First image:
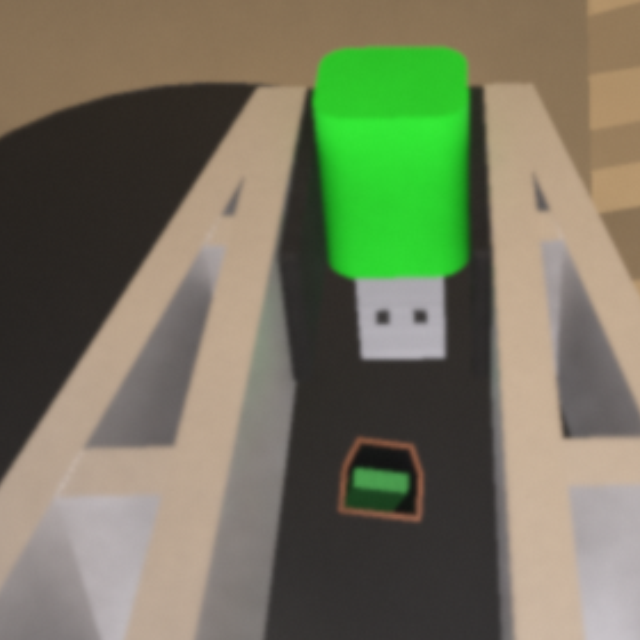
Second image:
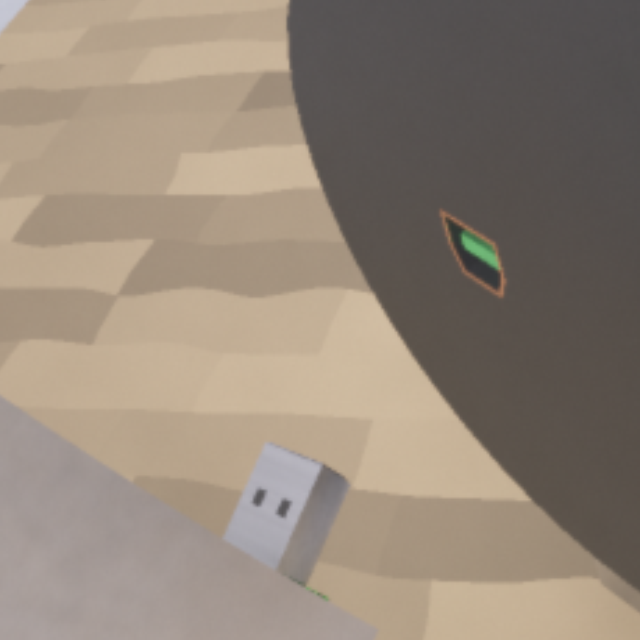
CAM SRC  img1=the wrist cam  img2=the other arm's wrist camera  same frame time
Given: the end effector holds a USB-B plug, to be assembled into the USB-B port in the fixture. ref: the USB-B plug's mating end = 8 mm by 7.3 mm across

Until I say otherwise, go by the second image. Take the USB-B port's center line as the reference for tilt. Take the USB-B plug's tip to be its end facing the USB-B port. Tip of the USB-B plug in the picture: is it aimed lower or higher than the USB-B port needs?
higher
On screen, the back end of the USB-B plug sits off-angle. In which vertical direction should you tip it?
Up
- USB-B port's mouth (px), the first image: (382, 478)
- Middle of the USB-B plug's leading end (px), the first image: (404, 334)
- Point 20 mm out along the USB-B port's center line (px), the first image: (424, 420)
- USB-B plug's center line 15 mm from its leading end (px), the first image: (398, 215)
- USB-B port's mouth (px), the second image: (475, 256)
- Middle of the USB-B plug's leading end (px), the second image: (313, 463)
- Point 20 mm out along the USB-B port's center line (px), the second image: (335, 361)
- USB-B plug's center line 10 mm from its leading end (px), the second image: (274, 551)
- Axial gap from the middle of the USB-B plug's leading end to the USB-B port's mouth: 28.3 mm
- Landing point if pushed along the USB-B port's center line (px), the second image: (510, 307)
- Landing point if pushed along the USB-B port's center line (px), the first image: (349, 429)
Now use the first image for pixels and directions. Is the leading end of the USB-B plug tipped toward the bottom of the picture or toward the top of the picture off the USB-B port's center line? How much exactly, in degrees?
22° down
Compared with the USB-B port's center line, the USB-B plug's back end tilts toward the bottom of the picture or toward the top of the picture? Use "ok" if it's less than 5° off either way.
Up
